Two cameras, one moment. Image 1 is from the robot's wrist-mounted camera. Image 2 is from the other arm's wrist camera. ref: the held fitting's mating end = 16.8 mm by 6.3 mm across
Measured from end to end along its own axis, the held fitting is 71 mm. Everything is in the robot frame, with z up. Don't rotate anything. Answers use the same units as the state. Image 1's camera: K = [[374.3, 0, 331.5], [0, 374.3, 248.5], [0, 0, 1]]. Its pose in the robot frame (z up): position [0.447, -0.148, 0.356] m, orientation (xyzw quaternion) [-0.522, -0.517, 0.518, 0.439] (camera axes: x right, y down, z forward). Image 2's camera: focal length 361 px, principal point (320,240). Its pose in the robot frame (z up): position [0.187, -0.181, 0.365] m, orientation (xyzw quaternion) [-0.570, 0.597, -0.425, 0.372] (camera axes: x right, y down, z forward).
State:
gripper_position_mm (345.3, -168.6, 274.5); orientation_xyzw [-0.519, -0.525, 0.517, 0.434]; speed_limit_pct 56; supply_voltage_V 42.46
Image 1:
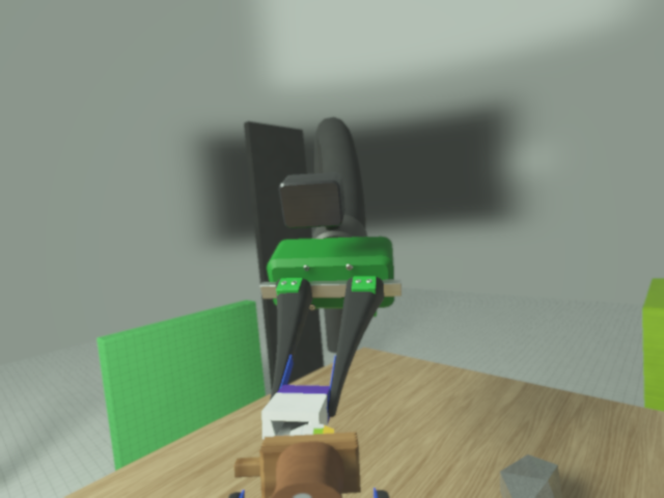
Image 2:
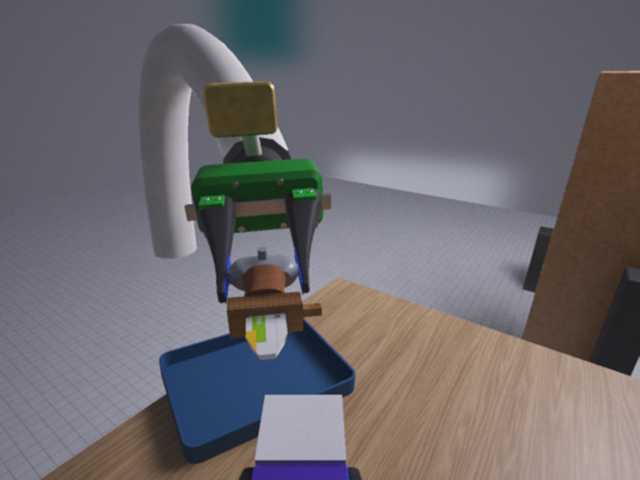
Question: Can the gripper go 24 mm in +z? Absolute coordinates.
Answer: (345.3, -168.6, 298.5)
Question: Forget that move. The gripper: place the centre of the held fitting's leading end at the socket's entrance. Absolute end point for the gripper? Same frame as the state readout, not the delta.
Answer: (328.5, -182.3, 264.5)
